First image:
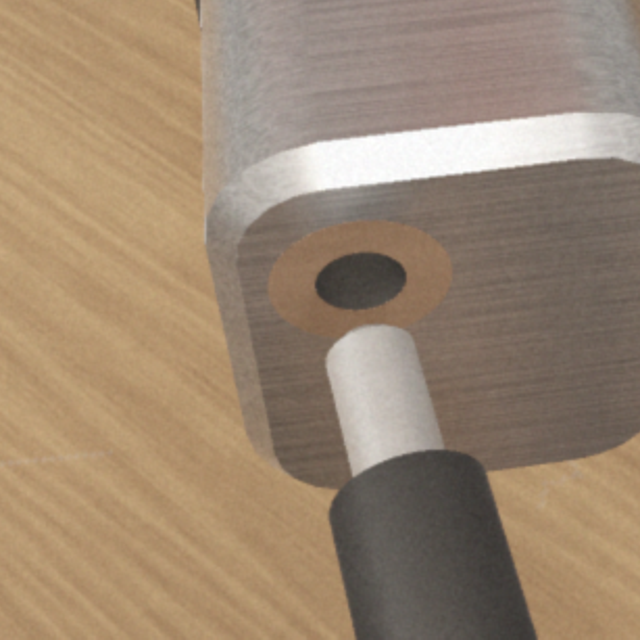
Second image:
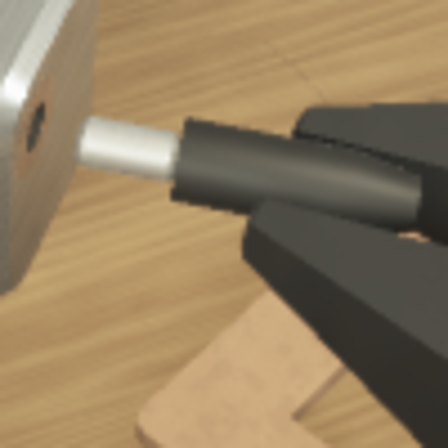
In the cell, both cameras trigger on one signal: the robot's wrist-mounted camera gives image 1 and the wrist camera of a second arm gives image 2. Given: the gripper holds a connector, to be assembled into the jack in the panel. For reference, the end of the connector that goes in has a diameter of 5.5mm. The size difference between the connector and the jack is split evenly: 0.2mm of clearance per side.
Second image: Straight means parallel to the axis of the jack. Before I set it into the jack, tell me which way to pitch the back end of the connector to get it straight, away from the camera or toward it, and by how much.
Toward the camera by 5°
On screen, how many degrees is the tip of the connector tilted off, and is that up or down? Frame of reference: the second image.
5°, down
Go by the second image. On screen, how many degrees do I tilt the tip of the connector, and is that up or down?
5°, up
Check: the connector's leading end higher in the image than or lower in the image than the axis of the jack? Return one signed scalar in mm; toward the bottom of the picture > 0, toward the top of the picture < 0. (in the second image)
-0.1
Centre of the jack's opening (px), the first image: (360, 281)
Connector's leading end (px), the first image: (367, 343)
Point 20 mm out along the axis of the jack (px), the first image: (391, 569)
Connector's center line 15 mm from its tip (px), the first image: (425, 561)
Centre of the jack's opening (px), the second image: (35, 127)
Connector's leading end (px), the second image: (78, 139)
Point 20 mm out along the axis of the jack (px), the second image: (211, 179)
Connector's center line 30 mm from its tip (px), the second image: (355, 193)
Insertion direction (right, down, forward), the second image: [-0.94, -0.28, 0.19]
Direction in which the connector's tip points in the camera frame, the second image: [-0.98, -0.19, 0.11]
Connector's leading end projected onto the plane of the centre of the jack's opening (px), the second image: (35, 126)
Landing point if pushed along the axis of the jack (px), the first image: (360, 280)
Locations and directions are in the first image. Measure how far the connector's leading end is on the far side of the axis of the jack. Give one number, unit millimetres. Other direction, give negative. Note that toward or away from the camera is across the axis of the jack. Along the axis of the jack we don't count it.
-0.1
